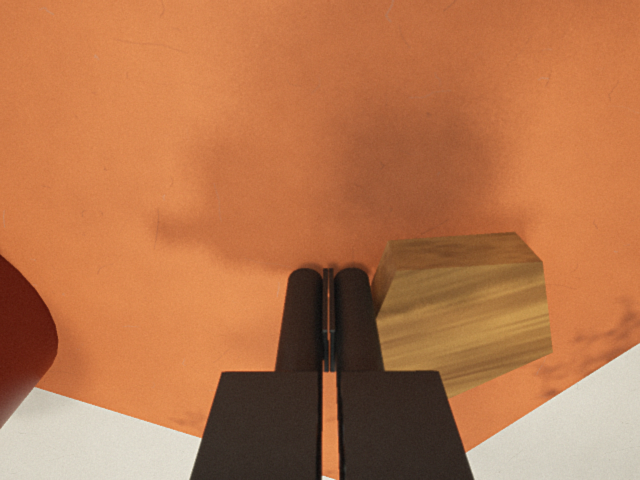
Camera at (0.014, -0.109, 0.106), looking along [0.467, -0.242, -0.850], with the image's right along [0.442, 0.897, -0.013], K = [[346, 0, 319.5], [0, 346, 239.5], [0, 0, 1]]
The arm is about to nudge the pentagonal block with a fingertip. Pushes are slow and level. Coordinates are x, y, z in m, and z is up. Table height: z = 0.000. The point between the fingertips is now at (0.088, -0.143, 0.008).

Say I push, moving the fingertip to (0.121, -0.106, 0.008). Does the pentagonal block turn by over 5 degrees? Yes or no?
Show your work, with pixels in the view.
The push goes from (328, 287) to (450, 315).
In the view, it goes mostly right.
The center of mass is at (449, 317).
The push's line passes through the center of mass.
Pushing right, through the center of mass, slides it with almost no turn.
Answer: No

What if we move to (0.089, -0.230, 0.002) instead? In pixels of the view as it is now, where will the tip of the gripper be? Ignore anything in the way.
(151, 347)

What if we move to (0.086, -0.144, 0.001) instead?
(323, 273)
